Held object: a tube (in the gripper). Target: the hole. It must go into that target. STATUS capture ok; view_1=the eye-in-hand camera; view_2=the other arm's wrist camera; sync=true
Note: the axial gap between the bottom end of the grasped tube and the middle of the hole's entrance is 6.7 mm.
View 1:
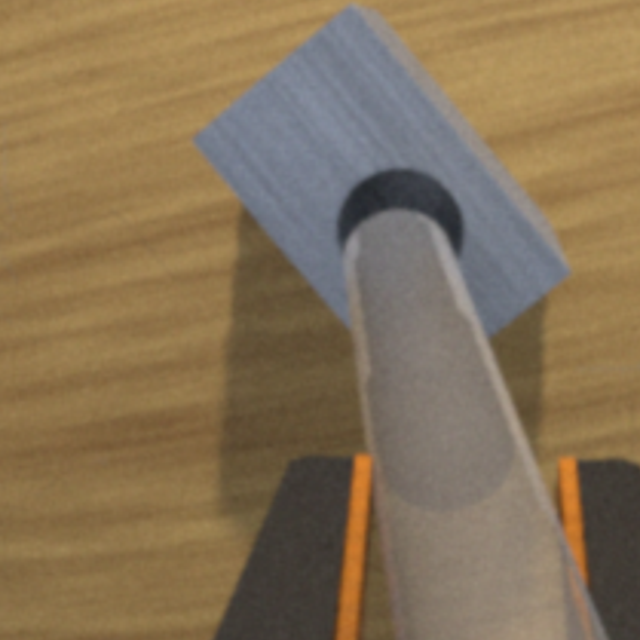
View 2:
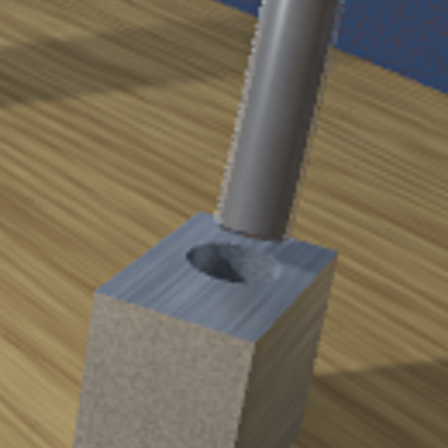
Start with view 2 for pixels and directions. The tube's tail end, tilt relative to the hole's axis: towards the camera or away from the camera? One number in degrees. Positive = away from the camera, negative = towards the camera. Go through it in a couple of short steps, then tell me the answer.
If it were straight, the tube would be seen about 68° from end-on
It's seen about 81° from end-on
Its tail end leans 81 - 68 = 13° away from the camera, so its tip points towards the camera
Final answer: 13

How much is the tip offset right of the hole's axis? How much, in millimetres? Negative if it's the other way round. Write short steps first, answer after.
Tip at [251, 232], hole at [234, 262]
Gap along the axis ≈ 6.7 mm
Pushed straight in, it lands at [246, 261]
Its miss has a component of 11.9 px right
Scale that way ≈ 4.72 px/mm
Offset = 11.9 / 4.72 = 2.5 mm
Final answer: 2.5

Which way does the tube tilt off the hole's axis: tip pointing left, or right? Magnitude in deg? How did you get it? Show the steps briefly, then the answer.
Tip at [251, 232]
30 mm back along its center line: [283, 93]
If it were straight, that would be at [275, 96]
The difference has a component of 7.6 px right
At about 4.87 px/mm, that's 7.6 / 4.87 = 1.6 mm
Its tail end leans asin(1.6 / 30) = 3° that way, so its tip points left
Final answer: Left, 3°
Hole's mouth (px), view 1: [400, 231]
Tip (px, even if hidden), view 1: [397, 258]
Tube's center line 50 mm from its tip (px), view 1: [439, 423]
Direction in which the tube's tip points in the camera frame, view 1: [-0.19, -0.32, 0.93]
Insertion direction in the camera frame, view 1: [-0.04, -0.15, 0.99]
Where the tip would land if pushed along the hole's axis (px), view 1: [399, 250]

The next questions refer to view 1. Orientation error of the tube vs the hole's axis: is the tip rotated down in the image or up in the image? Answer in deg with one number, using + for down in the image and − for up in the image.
-10

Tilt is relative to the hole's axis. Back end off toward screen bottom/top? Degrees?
Toward screen bottom, 10°
